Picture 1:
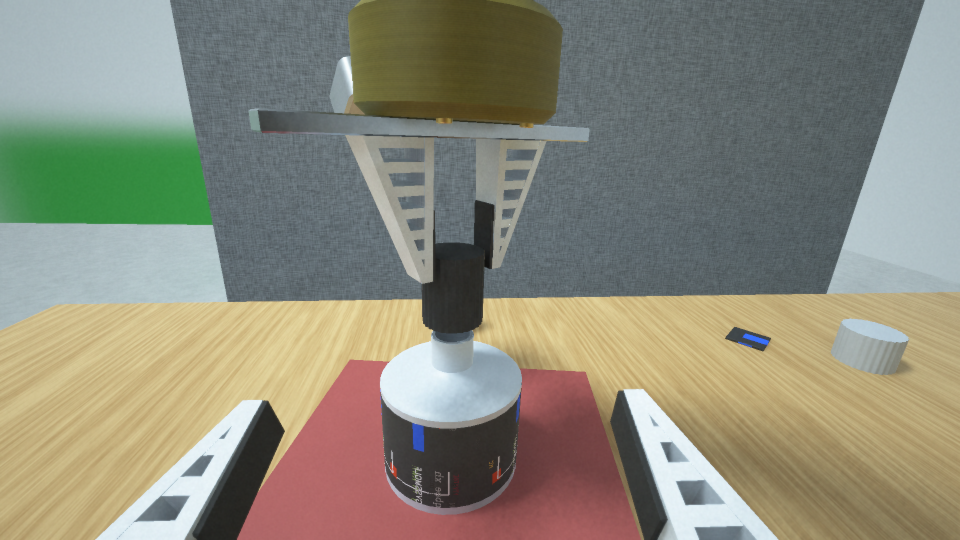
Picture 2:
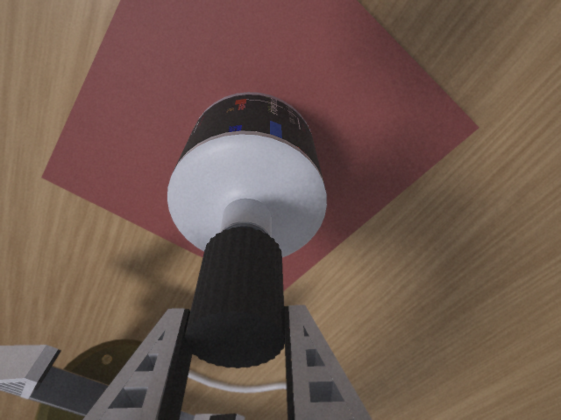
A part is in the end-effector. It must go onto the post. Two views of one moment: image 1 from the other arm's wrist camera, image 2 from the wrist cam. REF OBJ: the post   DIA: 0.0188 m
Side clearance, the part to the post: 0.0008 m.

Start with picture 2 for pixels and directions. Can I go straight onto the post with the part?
Yes. It's lined up and straight, so guide it straight on.

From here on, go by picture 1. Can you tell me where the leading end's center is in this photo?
(452,319)

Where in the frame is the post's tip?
(452,333)

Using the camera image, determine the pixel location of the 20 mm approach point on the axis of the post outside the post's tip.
(452,291)

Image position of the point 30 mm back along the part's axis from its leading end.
(453,253)

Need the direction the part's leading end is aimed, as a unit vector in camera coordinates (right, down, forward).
[-0.04, 0.95, 0.32]

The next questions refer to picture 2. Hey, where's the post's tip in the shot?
(244,242)

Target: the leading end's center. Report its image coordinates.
(243,256)

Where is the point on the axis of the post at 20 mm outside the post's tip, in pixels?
(240,287)

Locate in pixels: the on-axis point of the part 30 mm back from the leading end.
(235,337)

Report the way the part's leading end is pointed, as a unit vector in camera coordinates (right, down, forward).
[-0.02, -0.58, 0.81]

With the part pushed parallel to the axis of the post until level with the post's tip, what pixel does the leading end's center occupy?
(244,242)

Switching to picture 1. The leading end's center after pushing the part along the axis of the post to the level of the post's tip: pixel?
(452,333)
